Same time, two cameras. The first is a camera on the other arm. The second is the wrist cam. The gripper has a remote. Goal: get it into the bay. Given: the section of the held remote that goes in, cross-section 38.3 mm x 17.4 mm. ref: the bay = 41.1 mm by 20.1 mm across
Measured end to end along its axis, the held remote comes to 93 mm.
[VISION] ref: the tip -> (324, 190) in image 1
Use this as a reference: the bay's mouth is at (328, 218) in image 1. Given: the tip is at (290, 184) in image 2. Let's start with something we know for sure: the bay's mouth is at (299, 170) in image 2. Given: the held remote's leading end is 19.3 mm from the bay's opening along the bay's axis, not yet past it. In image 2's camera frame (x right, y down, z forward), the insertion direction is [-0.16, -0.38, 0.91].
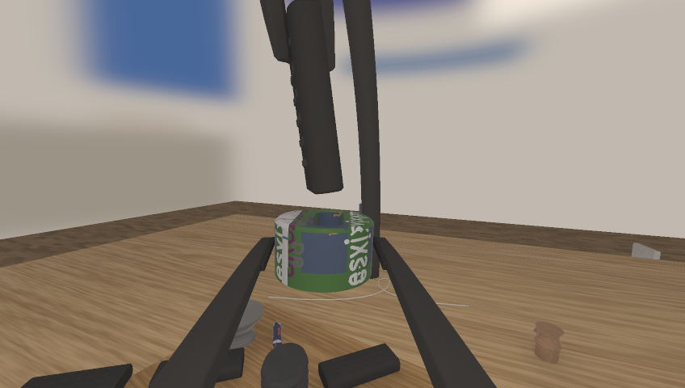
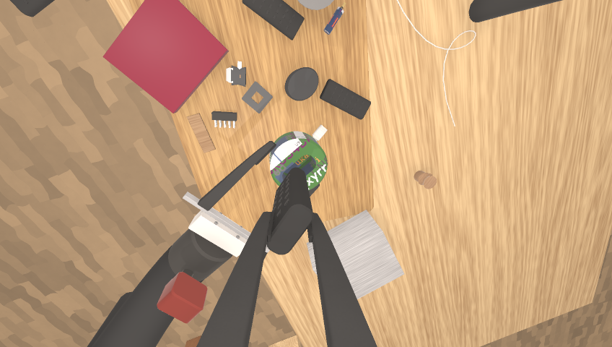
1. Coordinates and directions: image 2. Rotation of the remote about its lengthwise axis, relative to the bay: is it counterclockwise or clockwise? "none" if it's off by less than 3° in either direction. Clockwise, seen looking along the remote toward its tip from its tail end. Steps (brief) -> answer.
Across its tip, its midline runs from (284, 180) to (296, 187)
Matched to the bay, that would run from (285, 179) to (295, 189)
So it's rolled about 15° counterclockwise
=> Counterclockwise

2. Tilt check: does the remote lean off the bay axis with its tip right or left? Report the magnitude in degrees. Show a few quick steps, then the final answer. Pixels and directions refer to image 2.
Tip at (290, 184)
50 mm back along its center line: (290, 203)
If it were straight, that would be at (296, 210)
The difference has a component of 4.4 px left
At about 1.23 px/mm, that's 4.4 / 1.23 = 3.6 mm
Its tail end leans asin(3.6 / 50) = 4° that way, so its tip points right
=> Right, 4°

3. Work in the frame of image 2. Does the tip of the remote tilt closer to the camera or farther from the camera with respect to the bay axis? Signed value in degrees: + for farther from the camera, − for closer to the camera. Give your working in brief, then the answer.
If it were straight, the remote would be seen about 26° from end-on
It's seen about 19° from end-on
Its tail end leans 26 - 19 = 7° closer to the camera, so its tip points farther from the camera
=> 7

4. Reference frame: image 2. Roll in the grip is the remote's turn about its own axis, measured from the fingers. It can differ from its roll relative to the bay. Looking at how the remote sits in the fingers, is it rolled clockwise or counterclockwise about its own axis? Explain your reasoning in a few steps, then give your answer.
Across its tip, its midline runs from (284, 180) to (296, 187)
Square in the fingers, that would run from (283, 183) to (297, 184)
So it's rolled about 32° clockwise
=> Clockwise

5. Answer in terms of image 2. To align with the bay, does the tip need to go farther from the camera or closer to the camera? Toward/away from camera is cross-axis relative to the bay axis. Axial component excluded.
Closer
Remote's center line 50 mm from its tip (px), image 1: (312, 102)
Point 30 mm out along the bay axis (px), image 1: (329, 171)
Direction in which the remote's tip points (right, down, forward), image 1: [0.12, 0.99, 0.12]
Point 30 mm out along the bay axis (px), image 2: (303, 181)
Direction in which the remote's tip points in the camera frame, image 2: [-0.06, -0.28, 0.96]
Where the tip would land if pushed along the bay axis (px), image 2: (288, 176)
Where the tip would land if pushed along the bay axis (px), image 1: (323, 222)
